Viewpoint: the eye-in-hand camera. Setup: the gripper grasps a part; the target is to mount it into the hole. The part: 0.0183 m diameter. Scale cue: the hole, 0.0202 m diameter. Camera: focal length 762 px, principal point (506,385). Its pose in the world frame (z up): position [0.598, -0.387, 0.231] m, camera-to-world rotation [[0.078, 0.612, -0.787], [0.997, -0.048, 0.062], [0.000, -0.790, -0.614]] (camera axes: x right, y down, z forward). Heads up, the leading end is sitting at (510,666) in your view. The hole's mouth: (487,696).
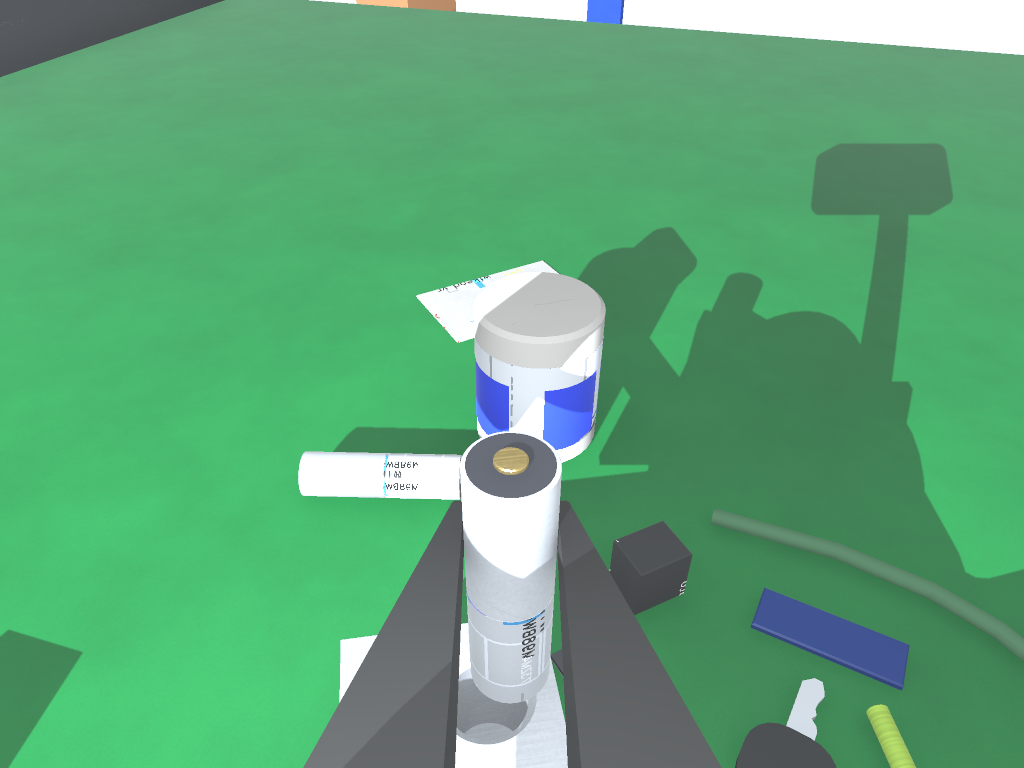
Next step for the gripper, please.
Move the part 5.5 mm to the left and 2.4 mm away from the viewer. Then push it straight in.

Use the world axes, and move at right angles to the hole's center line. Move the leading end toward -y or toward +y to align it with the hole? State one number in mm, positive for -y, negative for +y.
+5.3

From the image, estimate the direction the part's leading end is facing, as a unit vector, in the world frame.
[0.00, 0.00, -1.00]

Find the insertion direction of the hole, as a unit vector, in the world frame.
[0.00, 0.00, -1.00]

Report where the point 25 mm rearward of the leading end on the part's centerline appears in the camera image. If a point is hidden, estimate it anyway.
(510,600)

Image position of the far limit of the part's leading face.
(509,632)

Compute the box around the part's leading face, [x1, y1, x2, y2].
[470, 632, 549, 704]

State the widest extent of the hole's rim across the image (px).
82

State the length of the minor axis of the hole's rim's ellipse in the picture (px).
76

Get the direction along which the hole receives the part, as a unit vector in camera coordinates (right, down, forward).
[0.00, 0.79, 0.61]

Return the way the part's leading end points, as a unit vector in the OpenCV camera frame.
[0.00, 0.79, 0.62]

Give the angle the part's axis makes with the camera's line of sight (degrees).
32

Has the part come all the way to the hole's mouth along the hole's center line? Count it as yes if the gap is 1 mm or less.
No

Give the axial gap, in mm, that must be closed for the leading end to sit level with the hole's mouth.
16.5 mm

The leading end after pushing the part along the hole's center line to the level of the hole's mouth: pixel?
(509,704)

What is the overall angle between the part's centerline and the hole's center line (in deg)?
0

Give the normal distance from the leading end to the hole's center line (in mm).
6.0
